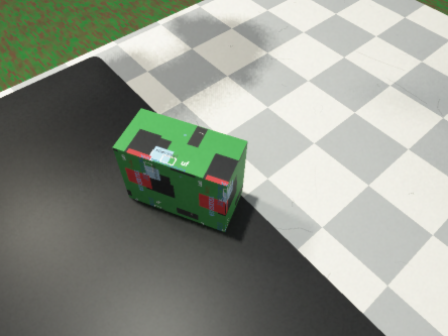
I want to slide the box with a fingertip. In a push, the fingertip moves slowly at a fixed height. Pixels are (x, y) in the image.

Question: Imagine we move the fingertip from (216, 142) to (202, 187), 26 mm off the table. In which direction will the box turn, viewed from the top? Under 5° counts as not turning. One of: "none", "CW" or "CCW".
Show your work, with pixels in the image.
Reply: In the image, it goes mostly down.
The center of mass is at (183, 171).
The push's line passes right of the center of mass.
Pushing down, right of the center of mass, turns it clockwise.
Answer: CW
